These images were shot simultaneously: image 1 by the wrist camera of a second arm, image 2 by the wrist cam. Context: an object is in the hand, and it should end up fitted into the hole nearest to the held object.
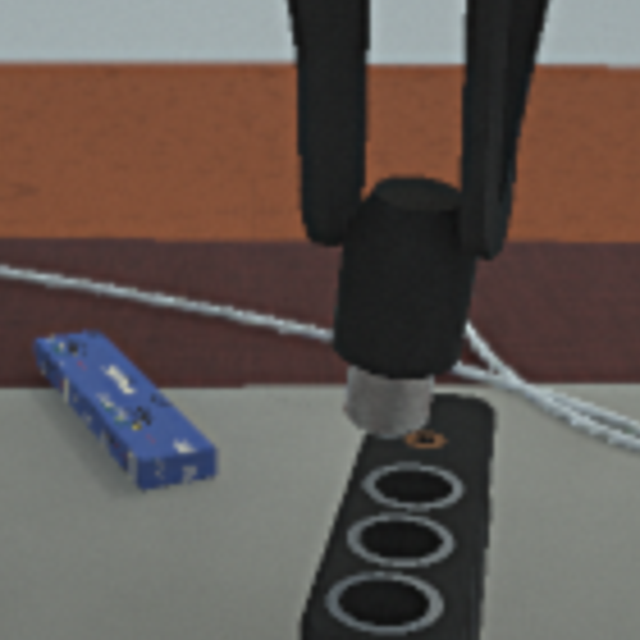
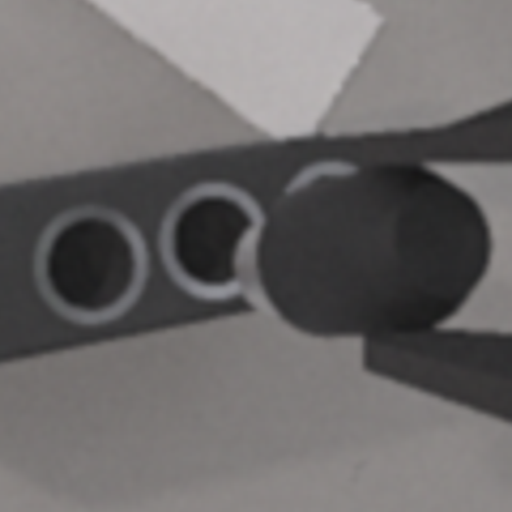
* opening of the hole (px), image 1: x=399, y=539
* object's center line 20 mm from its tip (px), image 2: x=350, y=255
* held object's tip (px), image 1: x=384, y=422

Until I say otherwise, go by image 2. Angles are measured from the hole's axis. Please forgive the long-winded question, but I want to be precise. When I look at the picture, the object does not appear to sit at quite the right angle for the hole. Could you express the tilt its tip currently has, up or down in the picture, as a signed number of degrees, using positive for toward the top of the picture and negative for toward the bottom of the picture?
-7°

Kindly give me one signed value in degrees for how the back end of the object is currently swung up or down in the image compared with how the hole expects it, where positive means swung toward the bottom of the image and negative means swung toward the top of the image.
-7°
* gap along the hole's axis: 21 mm

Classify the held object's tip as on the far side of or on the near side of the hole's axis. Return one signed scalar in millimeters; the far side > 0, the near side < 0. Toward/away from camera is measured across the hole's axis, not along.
0

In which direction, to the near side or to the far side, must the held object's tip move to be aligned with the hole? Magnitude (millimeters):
0 mm
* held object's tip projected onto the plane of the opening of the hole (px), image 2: x=216, y=264
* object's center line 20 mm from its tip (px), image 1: x=401, y=312
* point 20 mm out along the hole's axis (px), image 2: x=267, y=243
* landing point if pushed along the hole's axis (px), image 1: x=378, y=536
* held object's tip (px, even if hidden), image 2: x=272, y=269

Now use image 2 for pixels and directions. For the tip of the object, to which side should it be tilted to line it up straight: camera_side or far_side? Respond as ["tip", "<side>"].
["tip", "far_side"]

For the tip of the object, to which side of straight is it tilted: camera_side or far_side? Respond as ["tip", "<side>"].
["tip", "camera_side"]
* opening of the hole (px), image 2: x=214, y=240
